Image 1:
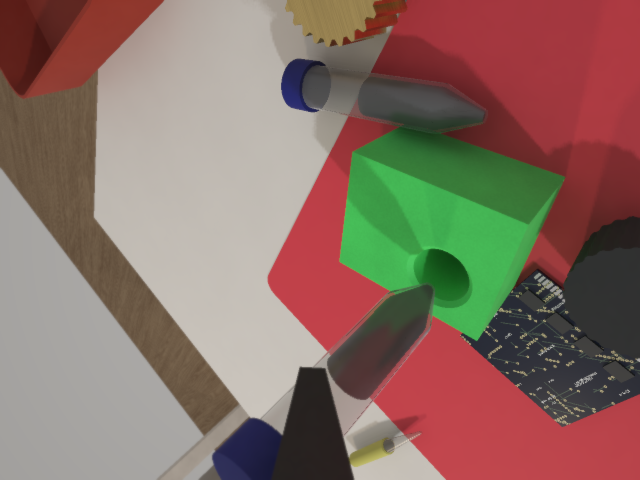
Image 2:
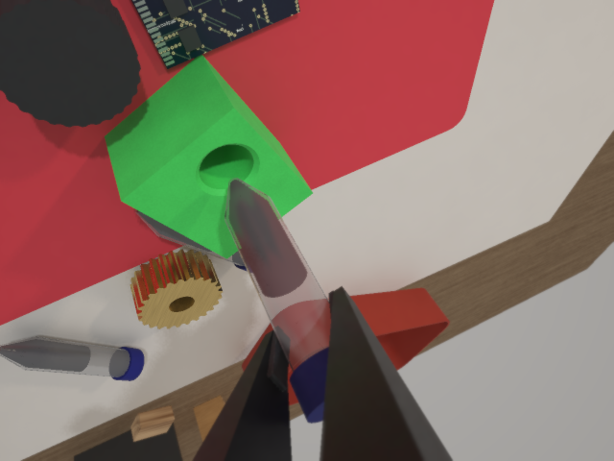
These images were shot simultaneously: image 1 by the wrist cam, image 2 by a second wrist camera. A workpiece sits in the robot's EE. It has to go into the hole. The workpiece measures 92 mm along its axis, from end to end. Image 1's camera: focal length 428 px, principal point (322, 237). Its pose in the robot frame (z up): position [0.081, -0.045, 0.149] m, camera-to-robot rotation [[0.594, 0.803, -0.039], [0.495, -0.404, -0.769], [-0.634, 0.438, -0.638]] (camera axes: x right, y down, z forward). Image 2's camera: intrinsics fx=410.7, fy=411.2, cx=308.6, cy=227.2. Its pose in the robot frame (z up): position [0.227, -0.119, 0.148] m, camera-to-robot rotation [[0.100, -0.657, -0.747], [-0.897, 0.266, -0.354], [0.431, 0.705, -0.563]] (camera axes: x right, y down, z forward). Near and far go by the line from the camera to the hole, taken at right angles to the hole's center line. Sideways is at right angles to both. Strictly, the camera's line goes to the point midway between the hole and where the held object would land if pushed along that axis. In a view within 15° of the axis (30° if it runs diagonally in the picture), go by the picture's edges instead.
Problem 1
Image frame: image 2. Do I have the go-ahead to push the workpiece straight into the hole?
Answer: Yes. It's lined up and straight, so slide it straight in.
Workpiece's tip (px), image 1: (429, 288)
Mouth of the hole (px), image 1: (437, 277)
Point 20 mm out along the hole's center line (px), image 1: (411, 306)
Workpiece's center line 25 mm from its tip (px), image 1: (394, 327)
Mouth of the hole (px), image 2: (228, 170)
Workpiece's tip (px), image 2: (234, 182)
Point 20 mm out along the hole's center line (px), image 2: (245, 204)
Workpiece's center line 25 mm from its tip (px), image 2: (256, 226)
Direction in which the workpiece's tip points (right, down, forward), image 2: [-0.43, -0.70, 0.57]
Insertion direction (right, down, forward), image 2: [-0.43, -0.71, 0.56]
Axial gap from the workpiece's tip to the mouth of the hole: 7.4 mm
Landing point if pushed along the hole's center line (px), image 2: (228, 170)
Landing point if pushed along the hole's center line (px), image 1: (438, 278)
